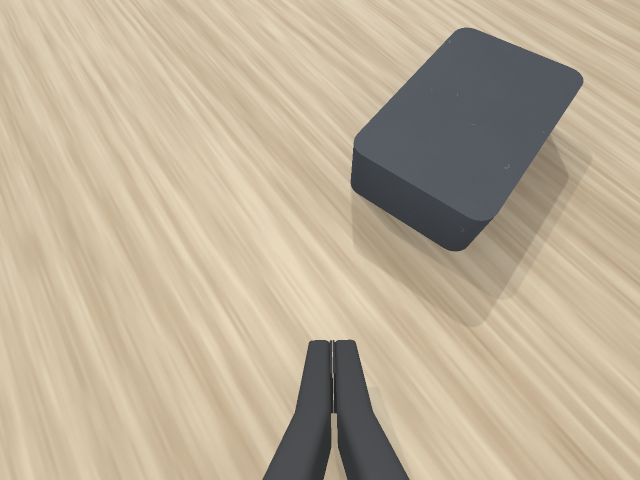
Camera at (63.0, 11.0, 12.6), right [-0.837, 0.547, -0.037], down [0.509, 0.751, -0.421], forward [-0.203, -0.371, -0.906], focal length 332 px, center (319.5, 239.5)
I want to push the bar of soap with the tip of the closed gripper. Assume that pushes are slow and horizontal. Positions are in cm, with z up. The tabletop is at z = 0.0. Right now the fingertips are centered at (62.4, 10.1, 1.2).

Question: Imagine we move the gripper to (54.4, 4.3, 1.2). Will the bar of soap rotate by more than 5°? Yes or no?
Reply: Yes

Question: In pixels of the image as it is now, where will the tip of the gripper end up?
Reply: (410, 134)
